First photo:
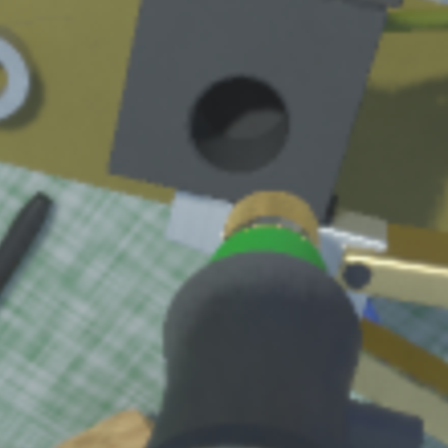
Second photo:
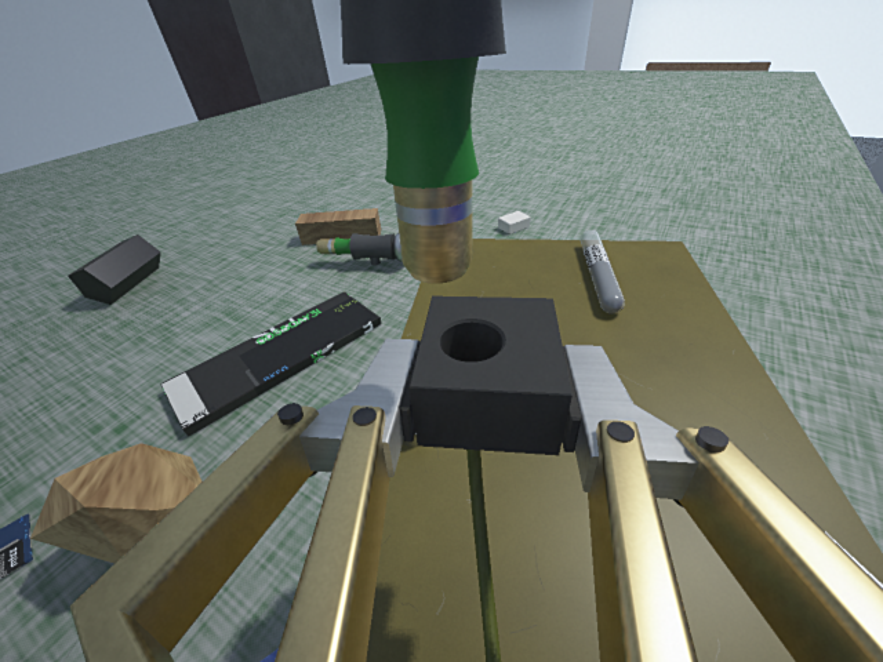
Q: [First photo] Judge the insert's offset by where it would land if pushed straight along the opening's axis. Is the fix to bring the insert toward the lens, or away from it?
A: Toward the lens, 7 mm.
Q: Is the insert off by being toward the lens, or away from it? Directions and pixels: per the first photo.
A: Away from the lens, 7 mm.
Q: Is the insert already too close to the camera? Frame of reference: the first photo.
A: No
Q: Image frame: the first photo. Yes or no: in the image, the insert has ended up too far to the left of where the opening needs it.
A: No
